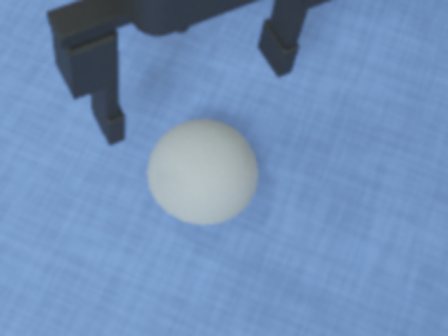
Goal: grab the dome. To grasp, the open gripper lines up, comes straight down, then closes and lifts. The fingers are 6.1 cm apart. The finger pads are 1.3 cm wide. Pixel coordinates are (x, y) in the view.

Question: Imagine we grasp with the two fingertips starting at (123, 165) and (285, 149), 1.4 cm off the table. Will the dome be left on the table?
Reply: Yes.
